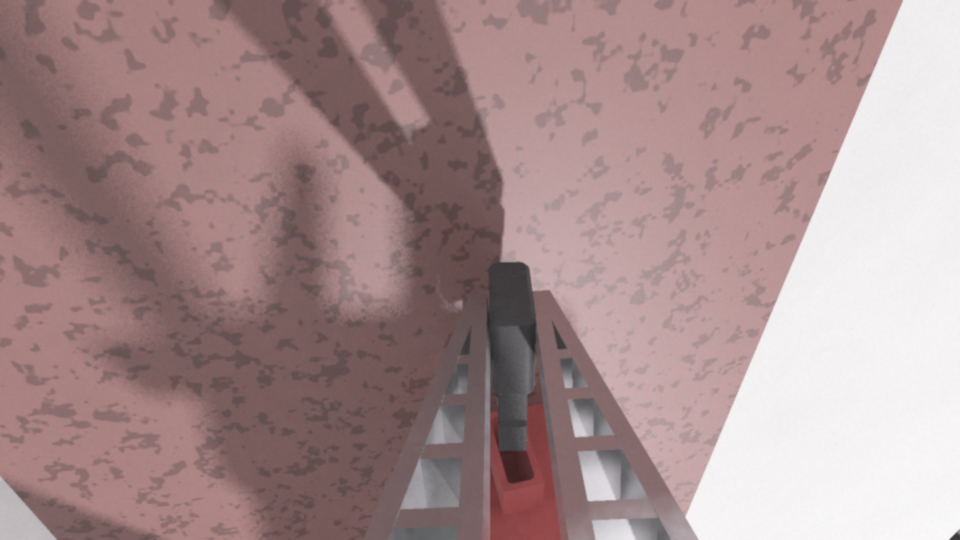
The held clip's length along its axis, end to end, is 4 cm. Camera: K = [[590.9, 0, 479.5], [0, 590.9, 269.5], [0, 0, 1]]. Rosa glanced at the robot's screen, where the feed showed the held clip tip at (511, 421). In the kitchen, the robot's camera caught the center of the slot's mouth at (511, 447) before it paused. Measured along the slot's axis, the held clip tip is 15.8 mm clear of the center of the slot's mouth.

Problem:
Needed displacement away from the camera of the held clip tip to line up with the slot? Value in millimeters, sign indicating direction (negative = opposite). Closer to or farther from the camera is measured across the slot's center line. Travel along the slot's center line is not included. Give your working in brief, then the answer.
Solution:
Tip at (511, 421), slot at (511, 447)
Gap along the axis ≈ 15.8 mm
Pushed straight in, it lands at (511, 457)
Its miss has a component of 10.8 px toward the camera
Scale that way ≈ 3.2 px/mm
Offset = 10.8 / 3.2 = 3.4 mm
Answer: 3.4
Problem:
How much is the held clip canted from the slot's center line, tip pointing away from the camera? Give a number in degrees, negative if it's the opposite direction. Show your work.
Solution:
If it were straight, the held clip would be seen about 37° from end-on
It's seen about 44° from end-on
Its tail end leans 44 - 37 = 7° away from the camera, so its tip points toward the camera
Answer: -7
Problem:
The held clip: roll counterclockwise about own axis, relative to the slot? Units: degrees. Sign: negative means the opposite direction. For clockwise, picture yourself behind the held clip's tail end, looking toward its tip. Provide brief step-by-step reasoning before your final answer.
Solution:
Across its tip, its midline runs from (498, 422) to (524, 421)
Matched to the slot, that would run from (498, 424) to (523, 419)
So it's rolled about 12° clockwise
Answer: -12
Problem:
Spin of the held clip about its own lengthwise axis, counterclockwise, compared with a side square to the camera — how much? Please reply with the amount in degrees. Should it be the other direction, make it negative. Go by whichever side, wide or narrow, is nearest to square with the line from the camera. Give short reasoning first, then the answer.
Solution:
Across its tip, its midline runs from (498, 422) to (524, 421)
Square to the camera, that would run from (498, 421) to (524, 421)
So it's rolled about 2° counterclockwise
Answer: 2
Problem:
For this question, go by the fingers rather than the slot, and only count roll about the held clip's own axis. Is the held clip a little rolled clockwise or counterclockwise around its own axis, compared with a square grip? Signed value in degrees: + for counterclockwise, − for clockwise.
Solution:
0
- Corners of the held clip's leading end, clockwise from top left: (497, 396), (522, 395), (526, 450), (499, 450)
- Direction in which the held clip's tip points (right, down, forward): [0.03, 0.86, 0.52]
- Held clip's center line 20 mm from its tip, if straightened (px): (511, 368)
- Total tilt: 8°
